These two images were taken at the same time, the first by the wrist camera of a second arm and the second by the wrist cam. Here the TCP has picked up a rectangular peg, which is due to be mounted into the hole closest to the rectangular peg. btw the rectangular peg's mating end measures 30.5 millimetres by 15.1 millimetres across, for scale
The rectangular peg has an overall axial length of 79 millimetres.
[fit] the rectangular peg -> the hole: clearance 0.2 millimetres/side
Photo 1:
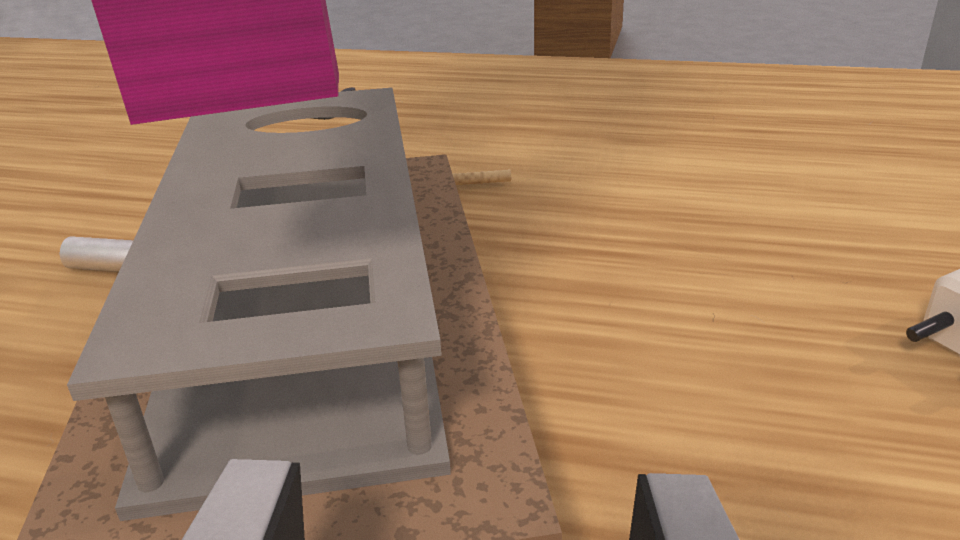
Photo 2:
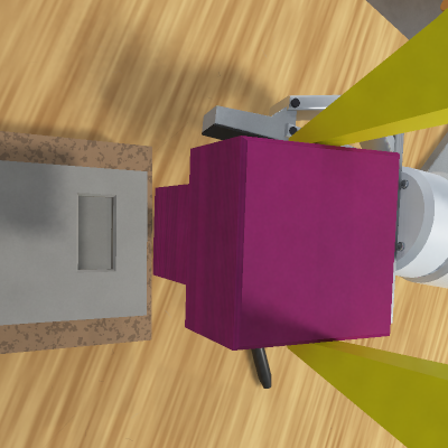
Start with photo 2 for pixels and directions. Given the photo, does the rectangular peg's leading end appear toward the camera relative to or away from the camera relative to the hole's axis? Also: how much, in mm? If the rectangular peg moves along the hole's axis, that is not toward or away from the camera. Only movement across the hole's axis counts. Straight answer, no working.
Away, 13 mm
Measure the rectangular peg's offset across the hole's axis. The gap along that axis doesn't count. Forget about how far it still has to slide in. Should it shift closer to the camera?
Yes
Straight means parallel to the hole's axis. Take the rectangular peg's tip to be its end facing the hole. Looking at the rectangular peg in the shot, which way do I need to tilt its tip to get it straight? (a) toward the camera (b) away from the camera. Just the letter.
a
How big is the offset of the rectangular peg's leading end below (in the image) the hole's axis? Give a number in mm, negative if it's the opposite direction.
1
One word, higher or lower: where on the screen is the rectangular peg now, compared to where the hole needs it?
lower
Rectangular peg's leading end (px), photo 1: (241, 97)
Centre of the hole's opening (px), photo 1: (290, 288)
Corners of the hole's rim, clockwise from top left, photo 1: (215, 277), (367, 261), (369, 300), (205, 319)
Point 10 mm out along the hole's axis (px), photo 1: (282, 245)
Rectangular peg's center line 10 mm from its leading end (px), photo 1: (225, 32)
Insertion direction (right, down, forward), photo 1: [0.03, 0.86, 0.52]
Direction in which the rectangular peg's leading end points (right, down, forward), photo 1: [0.10, 0.88, 0.47]
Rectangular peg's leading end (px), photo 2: (173, 231)
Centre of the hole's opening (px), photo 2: (96, 233)
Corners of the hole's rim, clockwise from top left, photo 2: (79, 195), (114, 197), (113, 269), (78, 270)
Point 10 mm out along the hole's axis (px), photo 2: (105, 232)
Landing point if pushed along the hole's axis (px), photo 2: (126, 233)
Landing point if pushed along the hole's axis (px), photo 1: (286, 326)
